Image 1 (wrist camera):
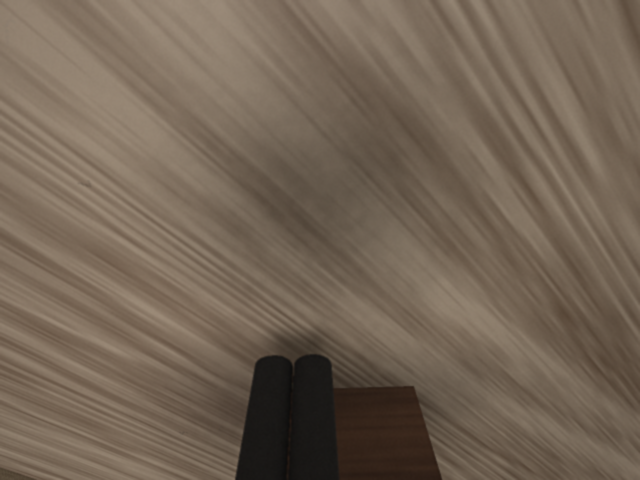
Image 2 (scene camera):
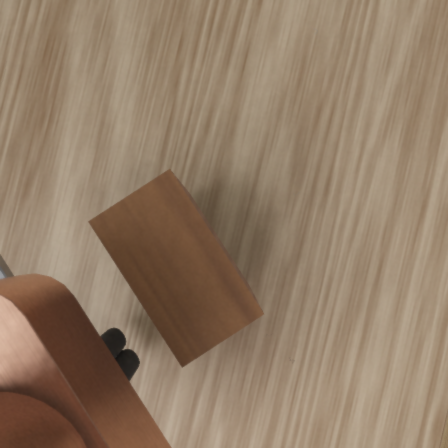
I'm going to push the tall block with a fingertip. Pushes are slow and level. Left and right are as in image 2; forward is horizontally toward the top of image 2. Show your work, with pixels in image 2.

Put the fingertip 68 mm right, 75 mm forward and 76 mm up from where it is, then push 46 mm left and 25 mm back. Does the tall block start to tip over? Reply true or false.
Center of mass: (187, 260)
Path: (268, 188) to (139, 258)
The push is 94 mm up, and the edge of the base is 17 mm past the center of mass.
Tipping takes table friction over about 0.2, and most tables have more.
Answer: true
